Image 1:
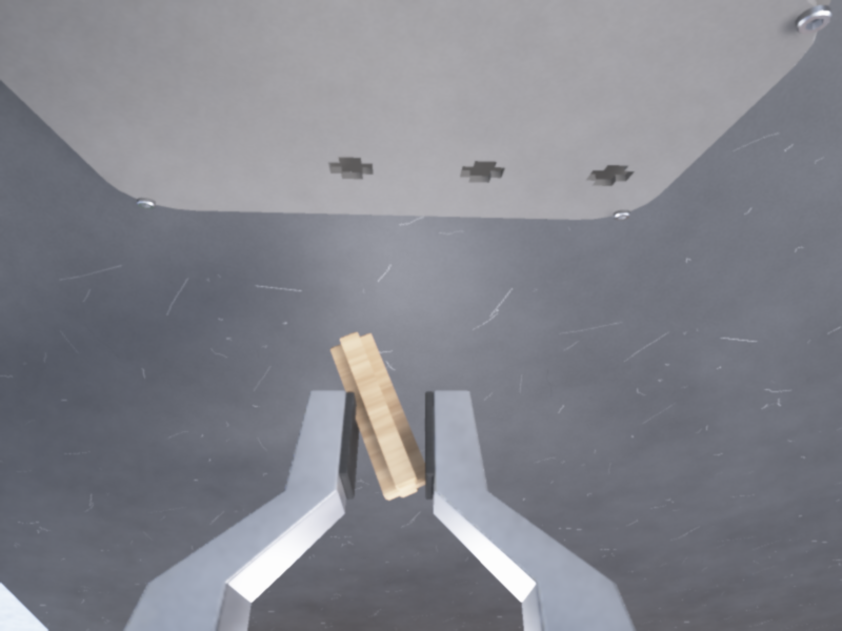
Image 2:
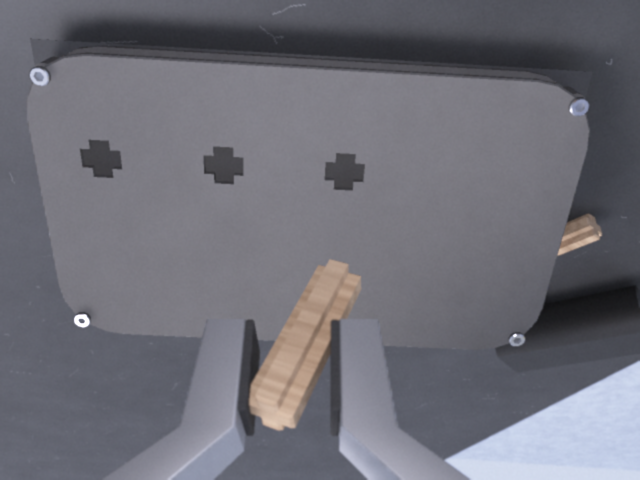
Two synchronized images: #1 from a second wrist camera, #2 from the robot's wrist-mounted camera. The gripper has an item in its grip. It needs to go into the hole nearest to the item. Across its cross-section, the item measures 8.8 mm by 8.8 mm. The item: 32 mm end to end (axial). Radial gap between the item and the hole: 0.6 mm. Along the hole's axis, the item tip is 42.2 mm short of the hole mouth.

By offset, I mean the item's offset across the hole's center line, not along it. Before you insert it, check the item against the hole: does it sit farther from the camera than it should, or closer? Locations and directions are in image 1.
Closer
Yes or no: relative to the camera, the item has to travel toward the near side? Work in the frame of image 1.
No
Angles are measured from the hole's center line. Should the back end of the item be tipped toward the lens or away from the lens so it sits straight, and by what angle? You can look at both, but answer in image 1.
Away from the lens, 20°
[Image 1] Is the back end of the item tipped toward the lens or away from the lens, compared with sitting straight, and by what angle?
Toward the lens, 20°
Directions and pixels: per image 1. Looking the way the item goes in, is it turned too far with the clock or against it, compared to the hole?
Against it
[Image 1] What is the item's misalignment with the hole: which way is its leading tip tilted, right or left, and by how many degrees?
Left, 20 degrees
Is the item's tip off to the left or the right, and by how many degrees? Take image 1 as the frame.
The left, 20°
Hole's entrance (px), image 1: (351, 168)
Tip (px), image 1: (351, 343)
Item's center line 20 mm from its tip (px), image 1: (385, 429)
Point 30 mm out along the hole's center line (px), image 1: (346, 292)
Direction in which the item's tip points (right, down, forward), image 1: [-0.38, -0.79, 0.47]
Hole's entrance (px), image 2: (344, 172)
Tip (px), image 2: (340, 275)
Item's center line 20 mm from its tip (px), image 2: (298, 356)
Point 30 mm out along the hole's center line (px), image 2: (348, 227)
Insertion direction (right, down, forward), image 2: [0.00, -0.48, 0.88]
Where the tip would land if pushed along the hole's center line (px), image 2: (337, 187)
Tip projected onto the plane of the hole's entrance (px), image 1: (357, 159)
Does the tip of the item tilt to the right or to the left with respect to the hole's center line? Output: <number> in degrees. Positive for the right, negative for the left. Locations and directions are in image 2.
23
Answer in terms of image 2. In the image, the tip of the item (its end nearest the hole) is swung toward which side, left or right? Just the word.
right
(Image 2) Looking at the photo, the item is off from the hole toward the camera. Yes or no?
No
